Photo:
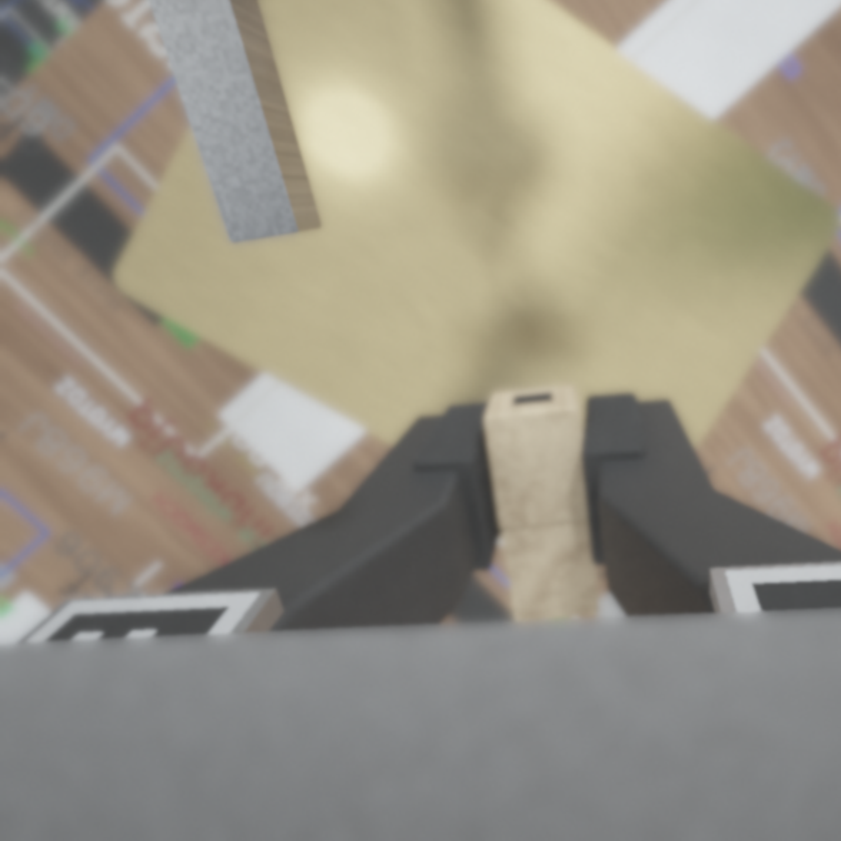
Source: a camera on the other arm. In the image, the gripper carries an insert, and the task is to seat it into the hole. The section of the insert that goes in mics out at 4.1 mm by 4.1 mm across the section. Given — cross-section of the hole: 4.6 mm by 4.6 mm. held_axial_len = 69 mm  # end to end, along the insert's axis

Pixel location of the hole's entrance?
(532, 398)
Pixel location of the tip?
(279, 236)
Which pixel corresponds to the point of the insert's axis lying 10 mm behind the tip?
(221, 50)
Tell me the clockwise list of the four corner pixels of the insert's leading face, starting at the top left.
(230, 244), (261, 238), (323, 228), (299, 233)
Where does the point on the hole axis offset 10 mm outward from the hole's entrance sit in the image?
(522, 318)
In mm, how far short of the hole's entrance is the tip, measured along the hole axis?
20.9 mm
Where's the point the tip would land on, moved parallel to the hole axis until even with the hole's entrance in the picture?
(348, 542)
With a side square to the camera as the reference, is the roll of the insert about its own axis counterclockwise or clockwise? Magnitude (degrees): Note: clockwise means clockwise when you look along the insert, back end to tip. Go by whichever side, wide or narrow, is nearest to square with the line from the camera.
23 deg clockwise
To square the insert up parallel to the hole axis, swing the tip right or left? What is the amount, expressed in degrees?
4 deg left
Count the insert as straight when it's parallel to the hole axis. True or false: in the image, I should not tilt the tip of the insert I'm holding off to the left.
False
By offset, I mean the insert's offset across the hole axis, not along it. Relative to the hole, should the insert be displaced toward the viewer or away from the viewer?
Away from the viewer
